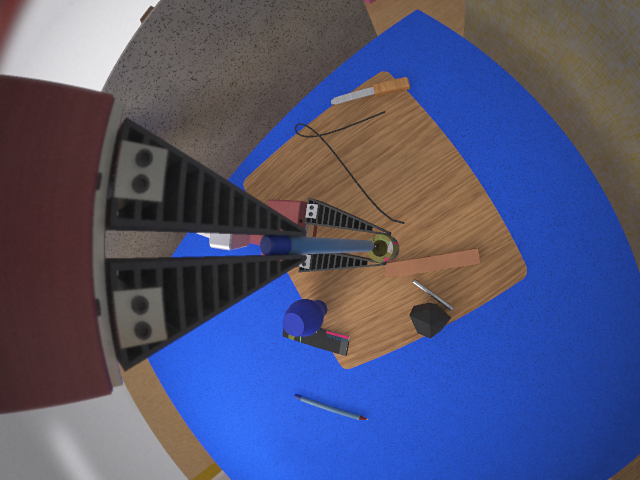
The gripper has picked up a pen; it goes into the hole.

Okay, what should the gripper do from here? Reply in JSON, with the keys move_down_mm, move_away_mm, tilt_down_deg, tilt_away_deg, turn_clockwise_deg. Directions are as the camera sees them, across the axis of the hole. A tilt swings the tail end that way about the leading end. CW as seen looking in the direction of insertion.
{"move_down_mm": 2.2, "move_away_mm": -1.2, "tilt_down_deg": 0, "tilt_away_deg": 0, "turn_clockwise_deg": 0}
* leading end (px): [375, 246]
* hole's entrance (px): [379, 248]
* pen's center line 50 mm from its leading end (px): [353, 245]
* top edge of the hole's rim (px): [379, 239]
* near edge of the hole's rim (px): [387, 248]
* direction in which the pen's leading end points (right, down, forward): [0.54, 0.00, 0.84]

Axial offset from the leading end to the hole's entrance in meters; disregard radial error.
Unclear at this size: about 0.0000 to 0.0210 m. A closer look would help.
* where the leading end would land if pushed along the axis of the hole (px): [378, 246]
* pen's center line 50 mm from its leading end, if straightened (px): [353, 245]
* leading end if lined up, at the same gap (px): [376, 248]
